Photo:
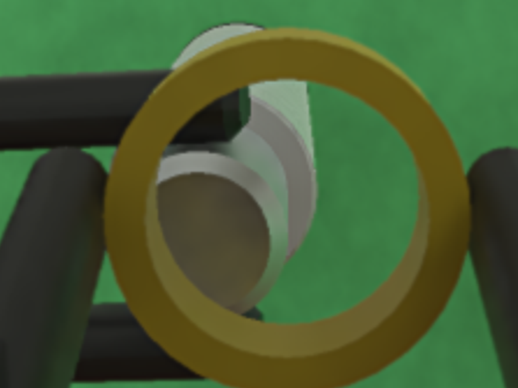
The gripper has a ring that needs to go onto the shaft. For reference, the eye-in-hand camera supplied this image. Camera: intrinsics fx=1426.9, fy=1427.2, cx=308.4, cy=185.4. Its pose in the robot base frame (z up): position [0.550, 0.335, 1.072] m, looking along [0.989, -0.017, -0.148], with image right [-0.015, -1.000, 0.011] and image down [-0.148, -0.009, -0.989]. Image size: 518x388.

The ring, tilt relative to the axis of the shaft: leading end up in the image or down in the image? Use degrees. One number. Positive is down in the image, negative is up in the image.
0

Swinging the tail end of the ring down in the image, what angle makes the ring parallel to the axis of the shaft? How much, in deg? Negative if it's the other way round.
0

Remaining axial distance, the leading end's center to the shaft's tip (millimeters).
Hard to tell from nearly end-on: about 0 to 14 mm. A look from the side would help.

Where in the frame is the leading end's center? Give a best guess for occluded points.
(287, 197)

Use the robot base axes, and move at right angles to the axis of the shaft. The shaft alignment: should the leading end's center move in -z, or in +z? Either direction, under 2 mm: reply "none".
-z

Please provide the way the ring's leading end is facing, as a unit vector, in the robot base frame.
[1.00, 0.00, 0.04]

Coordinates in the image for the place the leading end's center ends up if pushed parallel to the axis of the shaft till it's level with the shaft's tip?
(287, 187)

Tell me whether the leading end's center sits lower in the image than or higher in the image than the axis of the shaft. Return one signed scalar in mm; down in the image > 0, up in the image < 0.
-6.3

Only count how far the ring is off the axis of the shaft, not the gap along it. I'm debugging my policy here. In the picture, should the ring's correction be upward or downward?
Downward

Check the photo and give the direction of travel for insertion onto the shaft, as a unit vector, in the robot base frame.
[1.00, 0.00, 0.04]

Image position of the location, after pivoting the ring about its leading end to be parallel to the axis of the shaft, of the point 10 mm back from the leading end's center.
(287, 218)

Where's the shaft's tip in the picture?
(198, 243)

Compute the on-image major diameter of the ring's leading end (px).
339

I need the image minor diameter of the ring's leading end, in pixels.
330

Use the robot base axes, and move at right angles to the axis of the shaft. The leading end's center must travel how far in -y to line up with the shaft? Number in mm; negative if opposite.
-9.8

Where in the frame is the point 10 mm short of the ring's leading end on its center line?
(287, 218)

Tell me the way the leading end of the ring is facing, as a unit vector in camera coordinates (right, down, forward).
[-0.01, -0.19, 0.98]

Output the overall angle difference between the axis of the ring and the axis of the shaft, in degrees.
0
